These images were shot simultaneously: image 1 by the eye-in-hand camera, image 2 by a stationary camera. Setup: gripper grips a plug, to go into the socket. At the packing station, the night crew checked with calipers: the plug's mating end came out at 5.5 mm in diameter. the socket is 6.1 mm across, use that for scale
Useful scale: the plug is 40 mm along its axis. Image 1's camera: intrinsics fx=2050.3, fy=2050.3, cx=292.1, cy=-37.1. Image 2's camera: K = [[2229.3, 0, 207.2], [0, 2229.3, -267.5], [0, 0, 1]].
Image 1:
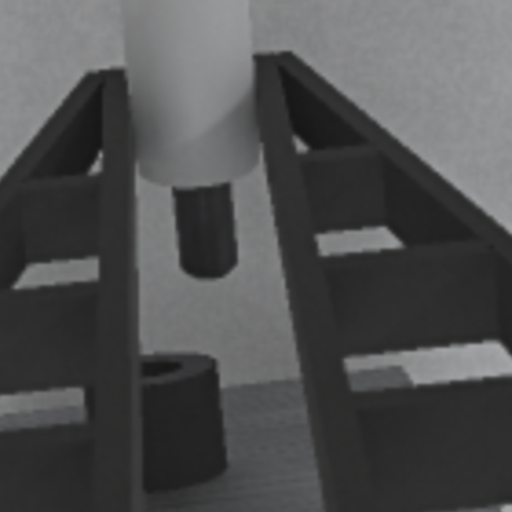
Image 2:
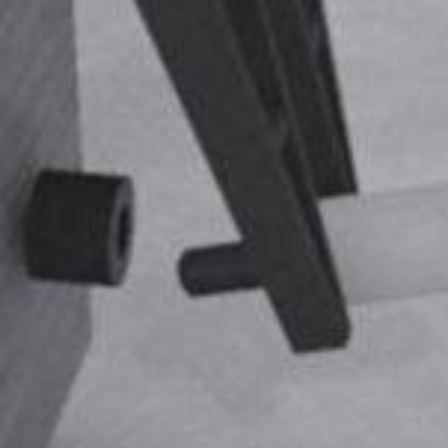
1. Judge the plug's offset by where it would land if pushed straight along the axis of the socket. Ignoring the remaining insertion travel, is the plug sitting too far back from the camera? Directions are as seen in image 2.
No.

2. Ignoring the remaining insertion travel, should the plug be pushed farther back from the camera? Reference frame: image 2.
Yes.

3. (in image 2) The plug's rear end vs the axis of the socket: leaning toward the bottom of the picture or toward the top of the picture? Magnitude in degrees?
Up, 12 degrees

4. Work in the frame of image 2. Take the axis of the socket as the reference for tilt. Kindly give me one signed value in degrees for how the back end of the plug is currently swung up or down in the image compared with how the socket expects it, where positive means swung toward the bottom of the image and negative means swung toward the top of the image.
-12°

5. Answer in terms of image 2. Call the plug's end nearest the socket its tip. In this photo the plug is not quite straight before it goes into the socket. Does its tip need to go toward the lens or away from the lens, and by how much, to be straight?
Toward the lens, 8°

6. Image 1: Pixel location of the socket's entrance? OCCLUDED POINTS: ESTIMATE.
(149, 369)

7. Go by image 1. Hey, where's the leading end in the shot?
(210, 271)

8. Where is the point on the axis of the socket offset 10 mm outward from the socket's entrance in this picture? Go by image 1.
(139, 263)

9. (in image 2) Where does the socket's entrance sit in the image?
(122, 231)

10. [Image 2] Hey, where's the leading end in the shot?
(182, 274)

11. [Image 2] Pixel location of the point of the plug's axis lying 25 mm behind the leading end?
(401, 243)

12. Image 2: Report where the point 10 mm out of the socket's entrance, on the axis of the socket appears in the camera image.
(208, 239)

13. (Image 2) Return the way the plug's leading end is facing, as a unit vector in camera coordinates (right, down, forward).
[-0.94, 0.20, 0.27]

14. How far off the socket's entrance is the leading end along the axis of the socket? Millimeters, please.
8.5 mm

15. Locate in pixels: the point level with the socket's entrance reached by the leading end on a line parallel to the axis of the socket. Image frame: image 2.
(108, 267)

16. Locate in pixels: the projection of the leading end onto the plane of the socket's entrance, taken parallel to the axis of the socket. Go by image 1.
(219, 360)
